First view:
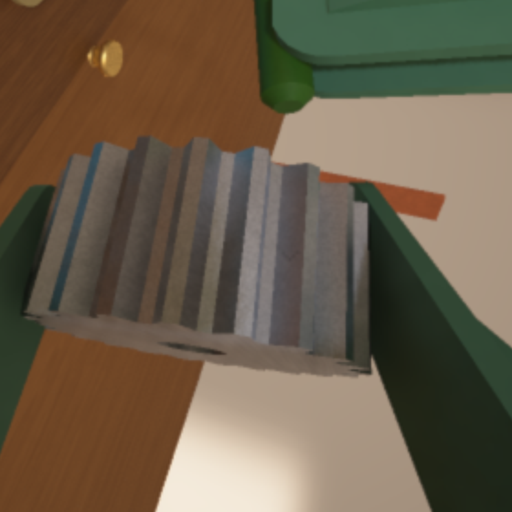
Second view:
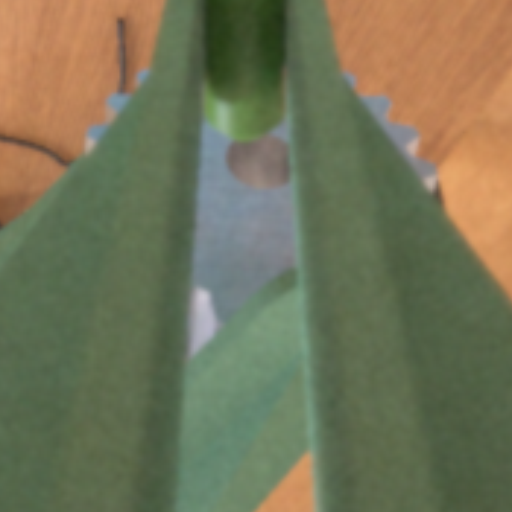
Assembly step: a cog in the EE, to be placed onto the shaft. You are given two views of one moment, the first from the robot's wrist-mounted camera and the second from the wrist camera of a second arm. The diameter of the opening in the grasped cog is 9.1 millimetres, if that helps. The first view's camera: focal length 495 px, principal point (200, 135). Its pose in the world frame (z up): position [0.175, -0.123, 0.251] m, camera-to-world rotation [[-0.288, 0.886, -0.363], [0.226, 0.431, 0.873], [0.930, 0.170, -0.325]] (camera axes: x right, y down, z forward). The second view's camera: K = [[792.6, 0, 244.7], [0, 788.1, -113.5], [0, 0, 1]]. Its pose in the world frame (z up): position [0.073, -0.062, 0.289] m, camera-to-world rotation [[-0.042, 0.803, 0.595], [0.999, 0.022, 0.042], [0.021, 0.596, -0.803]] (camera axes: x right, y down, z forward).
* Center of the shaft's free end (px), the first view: (288, 107)
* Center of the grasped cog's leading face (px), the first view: (211, 209)
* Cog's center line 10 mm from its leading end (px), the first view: (201, 278)
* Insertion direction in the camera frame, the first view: [-0.01, -0.91, 0.41]
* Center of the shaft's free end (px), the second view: (245, 127)
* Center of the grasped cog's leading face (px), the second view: (262, 160)
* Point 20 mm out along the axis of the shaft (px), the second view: (245, 279)
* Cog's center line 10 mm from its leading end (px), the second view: (253, 216)
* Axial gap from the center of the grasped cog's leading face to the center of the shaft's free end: 13.9 mm
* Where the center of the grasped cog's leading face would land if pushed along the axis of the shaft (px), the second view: (262, 62)
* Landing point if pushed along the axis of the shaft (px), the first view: (209, 123)

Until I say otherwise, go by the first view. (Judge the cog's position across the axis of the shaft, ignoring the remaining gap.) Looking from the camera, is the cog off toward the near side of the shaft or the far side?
Far side

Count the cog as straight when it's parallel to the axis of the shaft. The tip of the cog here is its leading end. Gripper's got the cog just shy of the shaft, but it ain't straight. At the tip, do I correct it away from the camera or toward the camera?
Toward

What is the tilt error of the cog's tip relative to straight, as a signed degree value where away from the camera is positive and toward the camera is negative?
+5°

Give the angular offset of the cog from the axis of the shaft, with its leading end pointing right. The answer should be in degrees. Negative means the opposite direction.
9
